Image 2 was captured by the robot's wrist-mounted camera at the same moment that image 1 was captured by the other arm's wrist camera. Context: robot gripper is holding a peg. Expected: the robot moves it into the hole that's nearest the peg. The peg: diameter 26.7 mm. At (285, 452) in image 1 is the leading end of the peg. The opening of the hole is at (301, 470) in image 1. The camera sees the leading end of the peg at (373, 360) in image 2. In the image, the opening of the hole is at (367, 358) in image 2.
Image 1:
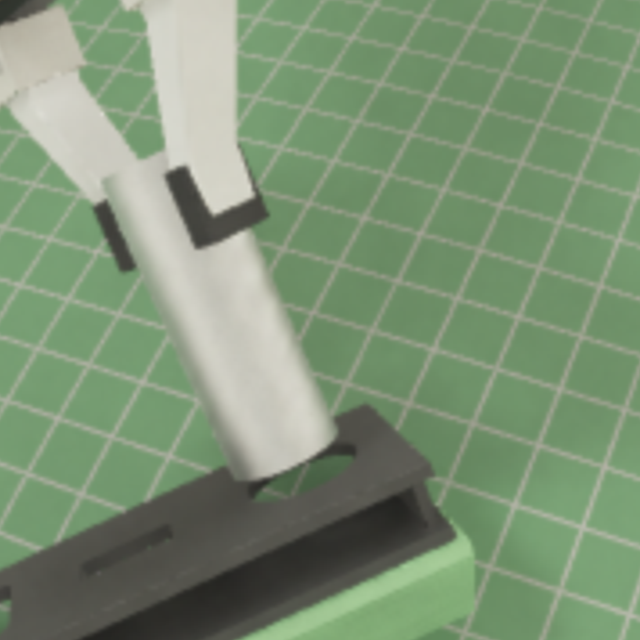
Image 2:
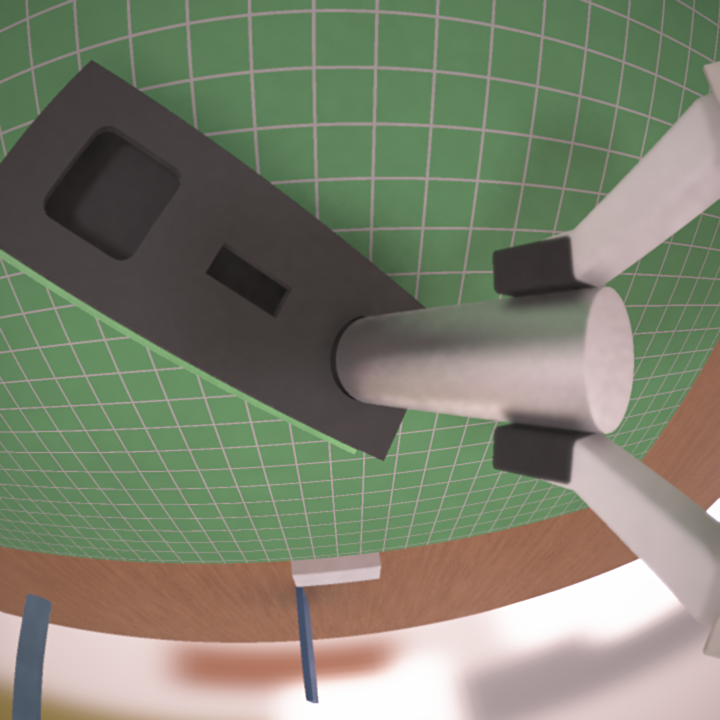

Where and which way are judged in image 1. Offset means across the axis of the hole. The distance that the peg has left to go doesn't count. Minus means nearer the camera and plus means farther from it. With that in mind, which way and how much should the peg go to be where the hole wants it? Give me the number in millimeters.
+1.2 mm
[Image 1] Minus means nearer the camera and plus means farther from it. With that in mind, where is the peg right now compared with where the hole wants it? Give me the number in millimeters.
-1.2 mm
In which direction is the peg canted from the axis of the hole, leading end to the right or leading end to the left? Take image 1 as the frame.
right
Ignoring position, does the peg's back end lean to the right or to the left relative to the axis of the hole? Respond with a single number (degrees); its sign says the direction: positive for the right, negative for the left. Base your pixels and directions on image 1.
-2
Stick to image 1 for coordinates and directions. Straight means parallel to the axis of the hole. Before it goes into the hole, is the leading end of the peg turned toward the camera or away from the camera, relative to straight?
toward
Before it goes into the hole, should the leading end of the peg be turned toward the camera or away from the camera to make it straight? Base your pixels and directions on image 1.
away
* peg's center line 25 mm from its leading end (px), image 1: (242, 356)
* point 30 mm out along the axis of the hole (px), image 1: (255, 356)
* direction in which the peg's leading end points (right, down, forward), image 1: [0.34, 0.85, 0.40]
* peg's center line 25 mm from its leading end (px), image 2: (429, 360)
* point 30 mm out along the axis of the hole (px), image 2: (432, 365)
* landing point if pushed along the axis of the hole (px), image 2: (361, 358)
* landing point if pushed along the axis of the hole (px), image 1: (294, 475)
